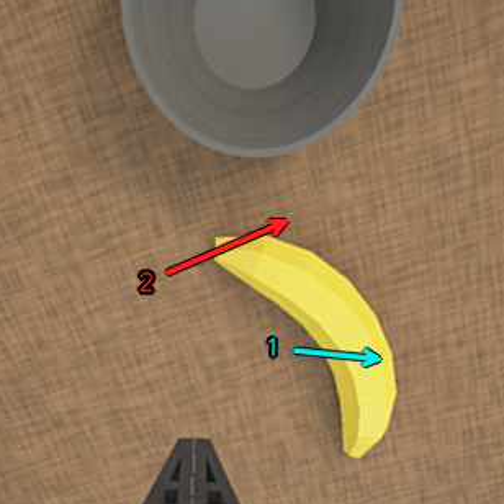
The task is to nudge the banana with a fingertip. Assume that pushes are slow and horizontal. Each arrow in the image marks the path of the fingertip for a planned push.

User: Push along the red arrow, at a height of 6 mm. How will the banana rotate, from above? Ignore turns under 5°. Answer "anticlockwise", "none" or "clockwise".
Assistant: clockwise
